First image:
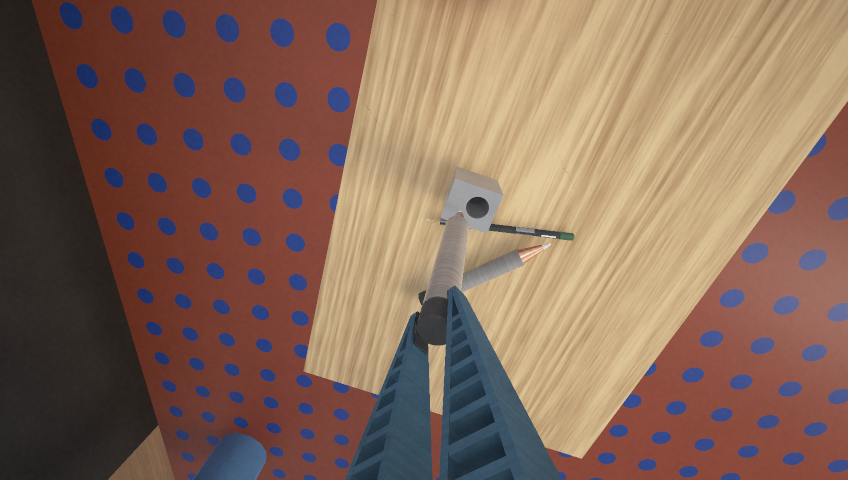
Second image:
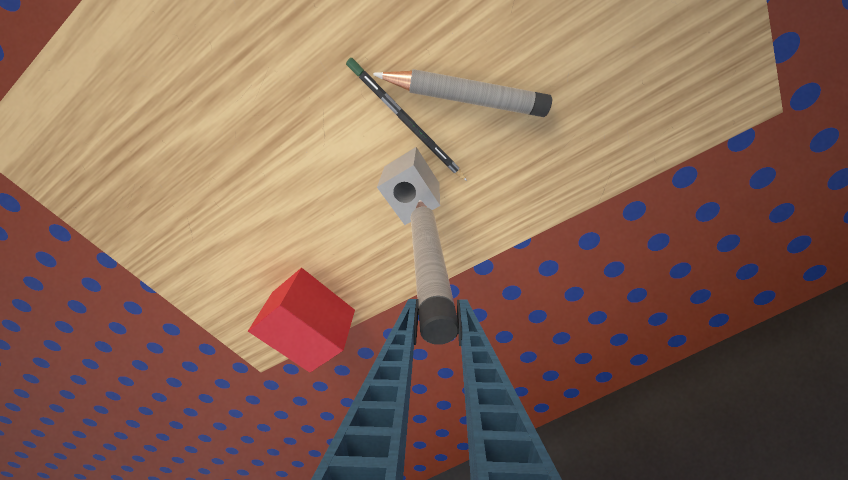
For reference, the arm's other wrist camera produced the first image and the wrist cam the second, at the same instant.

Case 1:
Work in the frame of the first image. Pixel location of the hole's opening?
(477, 207)
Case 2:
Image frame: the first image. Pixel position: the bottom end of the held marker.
(460, 211)
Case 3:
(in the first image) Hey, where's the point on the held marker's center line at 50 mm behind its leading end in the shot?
(454, 239)
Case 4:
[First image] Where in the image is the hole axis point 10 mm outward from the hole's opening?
(477, 211)
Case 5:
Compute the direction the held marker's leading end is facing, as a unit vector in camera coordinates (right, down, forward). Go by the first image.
[0.18, -0.43, 0.88]
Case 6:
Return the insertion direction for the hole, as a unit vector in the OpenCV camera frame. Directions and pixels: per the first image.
[0.11, -0.37, 0.92]
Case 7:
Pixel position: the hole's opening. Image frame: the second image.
(404, 192)
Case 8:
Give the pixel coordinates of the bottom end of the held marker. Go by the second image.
(420, 200)
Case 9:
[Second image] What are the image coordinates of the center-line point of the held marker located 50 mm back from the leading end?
(424, 231)
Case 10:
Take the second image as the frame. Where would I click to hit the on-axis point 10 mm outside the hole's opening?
(403, 197)
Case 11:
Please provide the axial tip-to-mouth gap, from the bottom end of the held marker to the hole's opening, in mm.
1.4 mm
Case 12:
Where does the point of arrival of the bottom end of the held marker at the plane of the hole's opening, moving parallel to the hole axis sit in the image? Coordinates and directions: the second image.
(420, 200)
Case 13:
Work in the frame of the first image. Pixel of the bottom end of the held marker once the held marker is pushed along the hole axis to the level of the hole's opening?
(460, 210)
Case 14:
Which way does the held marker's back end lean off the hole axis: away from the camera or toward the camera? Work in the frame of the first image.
Away
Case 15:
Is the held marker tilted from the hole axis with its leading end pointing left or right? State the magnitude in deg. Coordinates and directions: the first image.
Right, 4.2°
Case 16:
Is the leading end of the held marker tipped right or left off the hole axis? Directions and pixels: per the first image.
Right
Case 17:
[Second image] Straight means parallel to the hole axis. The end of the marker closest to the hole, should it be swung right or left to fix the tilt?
It should be swung right.
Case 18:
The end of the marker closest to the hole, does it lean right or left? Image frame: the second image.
It leans left.
